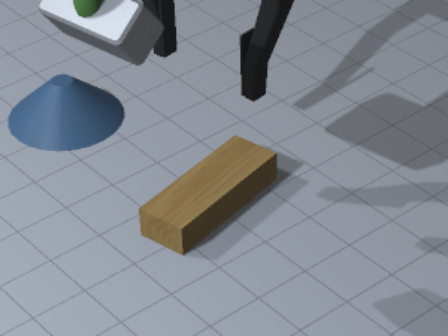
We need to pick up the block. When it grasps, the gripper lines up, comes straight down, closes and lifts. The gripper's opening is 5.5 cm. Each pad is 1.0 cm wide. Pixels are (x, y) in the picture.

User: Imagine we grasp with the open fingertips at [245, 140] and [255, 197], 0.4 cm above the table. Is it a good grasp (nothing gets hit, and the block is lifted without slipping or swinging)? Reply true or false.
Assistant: false
